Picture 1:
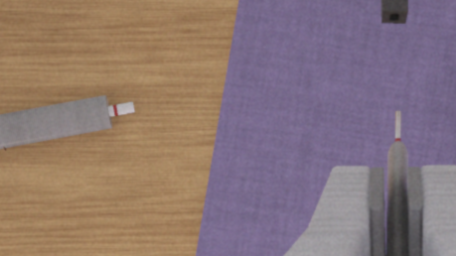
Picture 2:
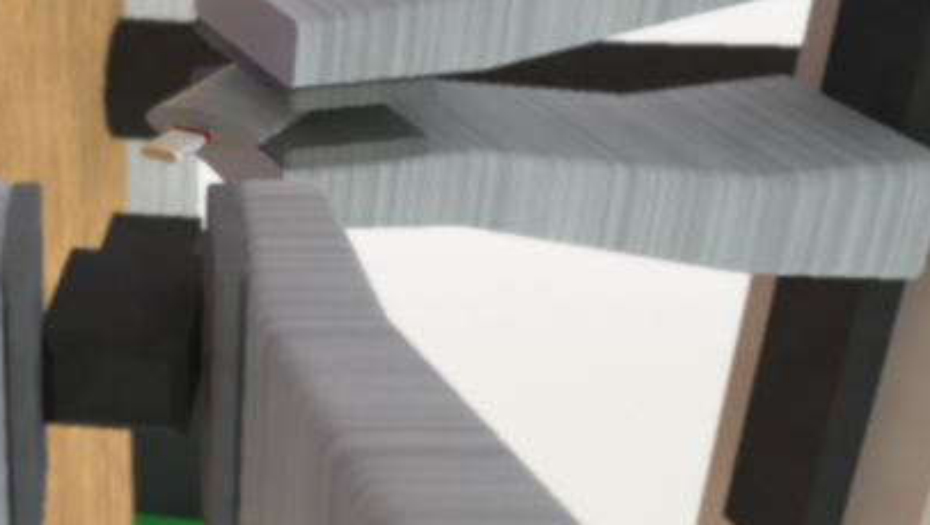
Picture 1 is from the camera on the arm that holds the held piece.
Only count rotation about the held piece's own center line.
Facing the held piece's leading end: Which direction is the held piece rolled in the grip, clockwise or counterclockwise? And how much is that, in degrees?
1° counterclockwise
